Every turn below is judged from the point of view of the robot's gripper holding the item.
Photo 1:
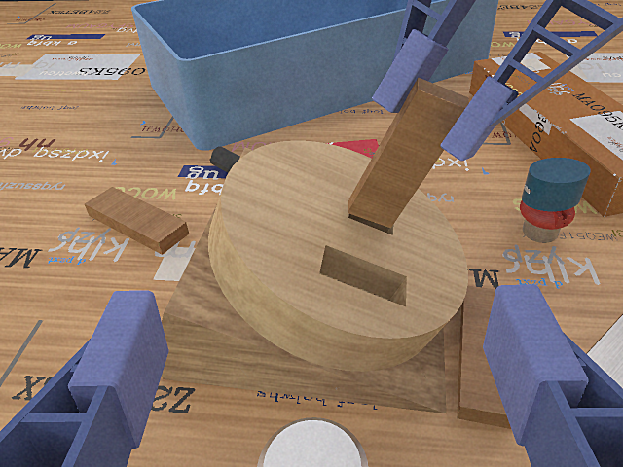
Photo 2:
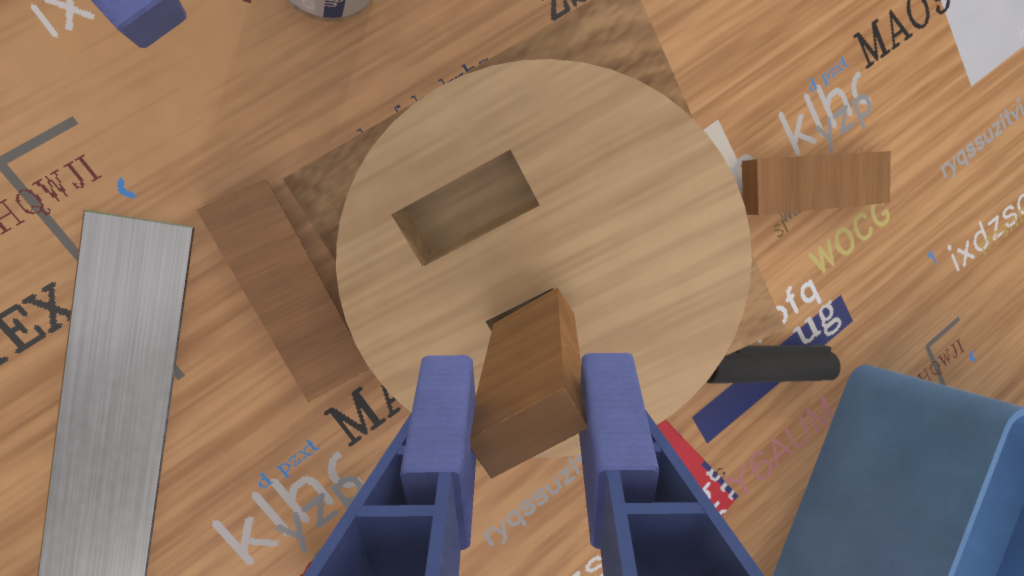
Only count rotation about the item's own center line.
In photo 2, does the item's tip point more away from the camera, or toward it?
Away
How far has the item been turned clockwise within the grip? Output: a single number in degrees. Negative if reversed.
-31
